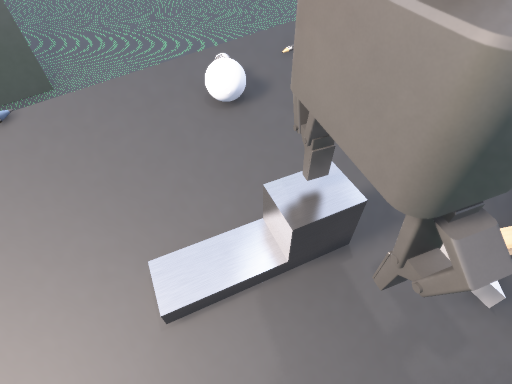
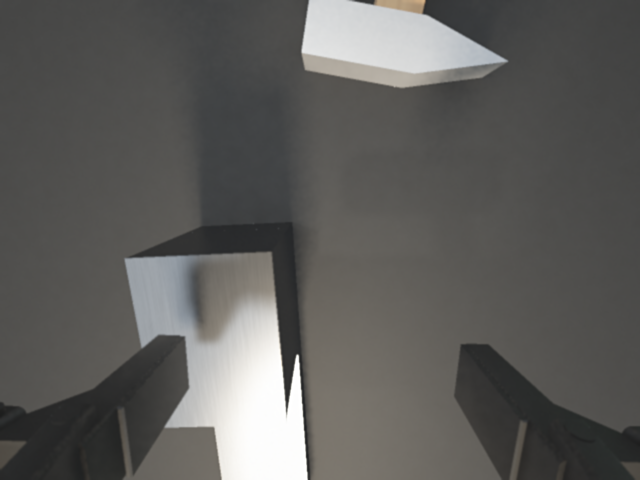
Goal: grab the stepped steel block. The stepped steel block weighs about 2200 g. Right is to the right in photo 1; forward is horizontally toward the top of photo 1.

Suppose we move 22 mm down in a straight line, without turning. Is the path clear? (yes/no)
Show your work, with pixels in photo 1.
Path of the gripper's tip: (347, 219) to (340, 236)
Height above the table: 76 mm to 54 mm
After 13 mm, a finger hits the stepped steel block at (305, 192).
Answer: no
